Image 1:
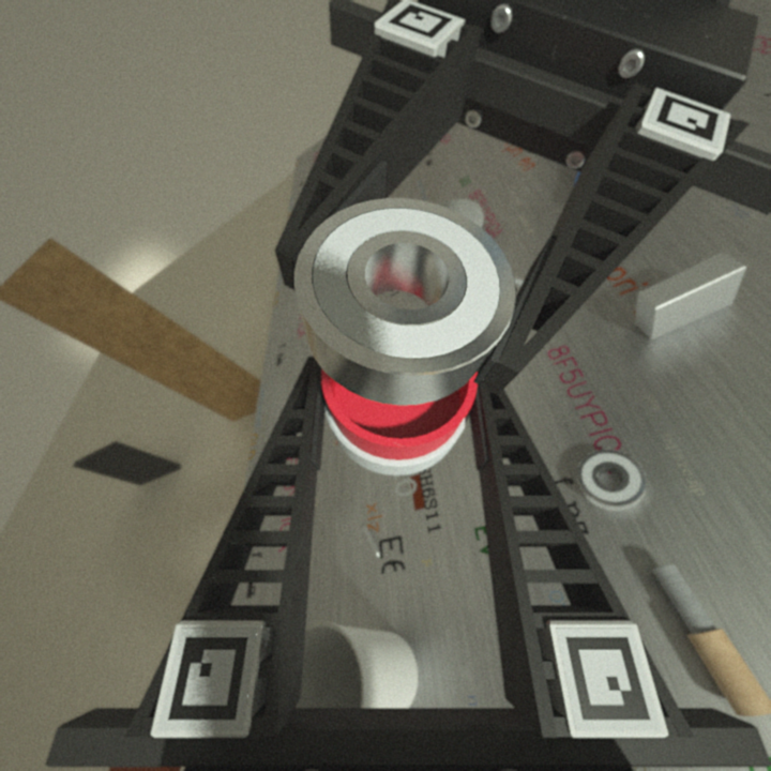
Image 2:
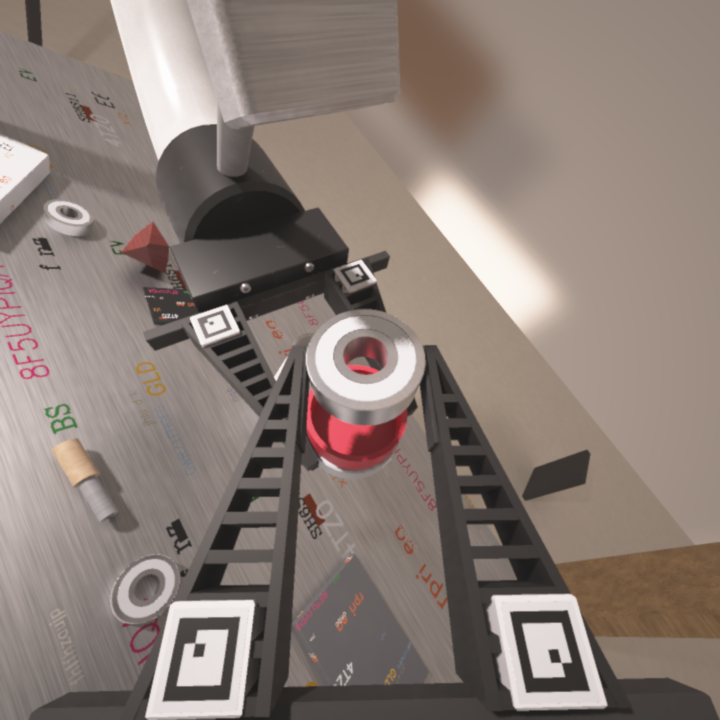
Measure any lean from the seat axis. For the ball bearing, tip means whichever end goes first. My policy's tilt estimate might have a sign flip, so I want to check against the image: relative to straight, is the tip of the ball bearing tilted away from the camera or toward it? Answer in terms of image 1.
The tip is tilted away from the camera.
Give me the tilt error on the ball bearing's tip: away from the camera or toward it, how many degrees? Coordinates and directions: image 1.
Away from the camera, 1.6°
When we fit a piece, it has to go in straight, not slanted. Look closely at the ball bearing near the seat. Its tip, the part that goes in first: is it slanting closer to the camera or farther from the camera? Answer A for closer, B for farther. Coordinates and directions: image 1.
B
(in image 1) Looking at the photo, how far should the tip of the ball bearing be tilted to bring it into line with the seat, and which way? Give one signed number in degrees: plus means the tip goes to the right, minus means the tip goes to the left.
3.9°
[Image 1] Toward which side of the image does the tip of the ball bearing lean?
Left
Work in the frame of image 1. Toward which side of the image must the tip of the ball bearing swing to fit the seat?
Right
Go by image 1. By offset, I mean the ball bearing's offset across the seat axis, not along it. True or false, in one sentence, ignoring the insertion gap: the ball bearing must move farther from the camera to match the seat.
True, it must move farther from the camera.
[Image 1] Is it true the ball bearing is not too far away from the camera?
Yes
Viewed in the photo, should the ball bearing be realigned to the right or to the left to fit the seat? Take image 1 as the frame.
Right
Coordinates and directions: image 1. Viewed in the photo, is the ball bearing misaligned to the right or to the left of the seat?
Left
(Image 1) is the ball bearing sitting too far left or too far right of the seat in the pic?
too far left
